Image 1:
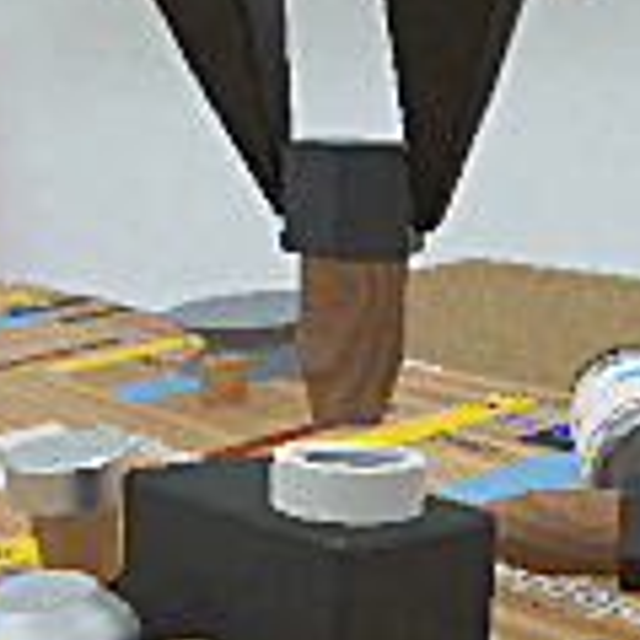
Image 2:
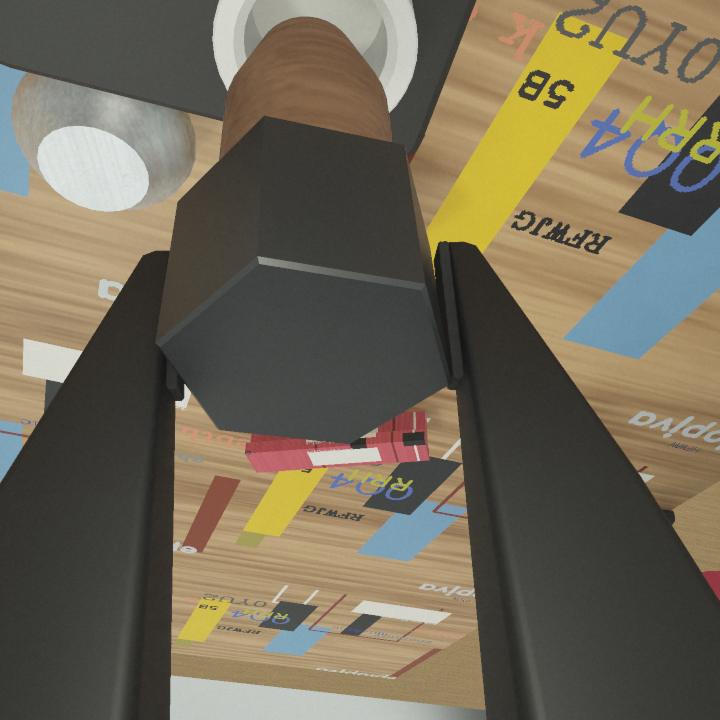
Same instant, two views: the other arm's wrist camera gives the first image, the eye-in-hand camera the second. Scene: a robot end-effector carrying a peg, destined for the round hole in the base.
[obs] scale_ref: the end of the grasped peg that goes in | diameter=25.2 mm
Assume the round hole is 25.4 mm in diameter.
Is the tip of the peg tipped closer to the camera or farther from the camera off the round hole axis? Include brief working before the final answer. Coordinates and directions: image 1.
If it were straight, the peg would be seen about 81° from end-on
It's seen about 75° from end-on
Its back end leans 81 - 75 = 6° closer to the camera, so its tip points farther from the camera
=> Farther

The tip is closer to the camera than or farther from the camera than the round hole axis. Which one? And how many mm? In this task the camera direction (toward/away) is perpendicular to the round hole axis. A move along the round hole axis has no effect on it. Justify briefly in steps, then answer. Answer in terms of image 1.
Image 1: tip at [348, 419], round hole at [349, 454]
Image 2: tip at [306, 66], round hole at [315, 50]
Let g be the gap along the axis, d the offset away from image 1's camera, and s the offset to the right in image 1
s ≈ -0.8 mm
In image 1 it looks 8.2 mm out along the axis: 0.98 g + 0.19 d = 8.2
In image 2 it looks 2.5 mm out along the axis: 0.39 g - 0.77 d - 0.51 s = 2.5
Solving: g = 8.1 mm, d = 1.4 mm
=> 1.4 mm farther

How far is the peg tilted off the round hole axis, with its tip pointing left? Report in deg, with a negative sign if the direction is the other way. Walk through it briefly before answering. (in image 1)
Tip at [348, 419]
50 mm back along its center line: [355, 207]
If it were straight, that would be at [359, 206]
The difference has a component of 4.3 px left
At about 4.35 px/mm, that's 4.3 / 4.35 = 1.0 mm
Its back end leans asin(1.0 / 50) = 1° that way, so its tip points right
=> -1
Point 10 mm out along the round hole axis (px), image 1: [351, 412]
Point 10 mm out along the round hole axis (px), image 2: [314, 76]
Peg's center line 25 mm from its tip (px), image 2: [307, 155]
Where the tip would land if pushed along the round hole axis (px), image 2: [307, 45]
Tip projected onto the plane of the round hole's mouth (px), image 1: [346, 453]

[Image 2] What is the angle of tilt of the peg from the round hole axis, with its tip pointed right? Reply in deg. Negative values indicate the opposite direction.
-2

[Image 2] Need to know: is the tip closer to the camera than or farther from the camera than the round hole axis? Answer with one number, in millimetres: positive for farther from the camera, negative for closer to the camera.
-0.8

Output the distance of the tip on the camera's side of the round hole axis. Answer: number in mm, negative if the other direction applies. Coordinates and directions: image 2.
0.8
